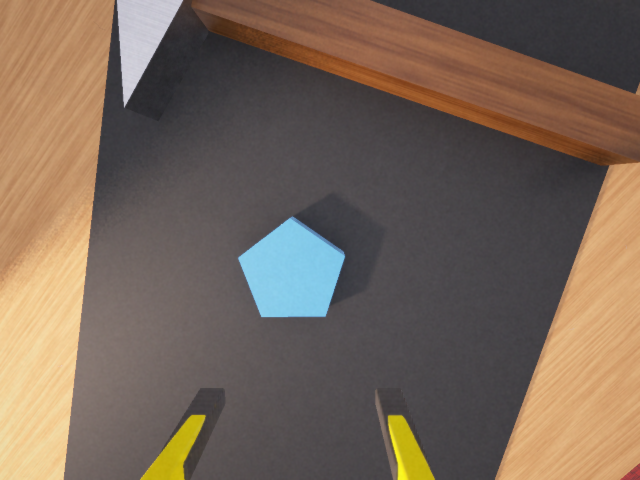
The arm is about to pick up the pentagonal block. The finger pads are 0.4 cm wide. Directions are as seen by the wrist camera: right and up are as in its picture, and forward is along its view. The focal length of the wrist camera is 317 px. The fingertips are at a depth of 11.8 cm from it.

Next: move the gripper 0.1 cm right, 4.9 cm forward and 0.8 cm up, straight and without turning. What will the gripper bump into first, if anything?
Nothing
